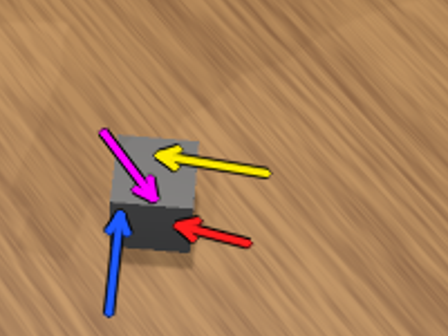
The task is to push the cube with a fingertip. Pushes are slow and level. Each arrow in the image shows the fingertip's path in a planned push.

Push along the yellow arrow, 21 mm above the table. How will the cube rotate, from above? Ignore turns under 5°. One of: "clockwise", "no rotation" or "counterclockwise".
counterclockwise

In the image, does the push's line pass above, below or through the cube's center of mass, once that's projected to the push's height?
Above it

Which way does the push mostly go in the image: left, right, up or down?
left

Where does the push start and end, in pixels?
From [266, 173] to [159, 155]
